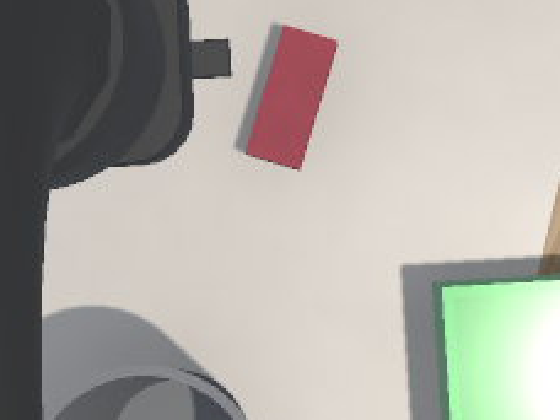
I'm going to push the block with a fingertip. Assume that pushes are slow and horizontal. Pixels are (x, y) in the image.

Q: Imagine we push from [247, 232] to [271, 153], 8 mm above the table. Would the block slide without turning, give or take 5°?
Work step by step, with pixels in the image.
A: In the image, it goes mostly up.
The center of mass is at [291, 98].
The push's line passes through the center of mass.
Pushing up, through the center of mass, slides it with almost no turn.
Answer: Yes
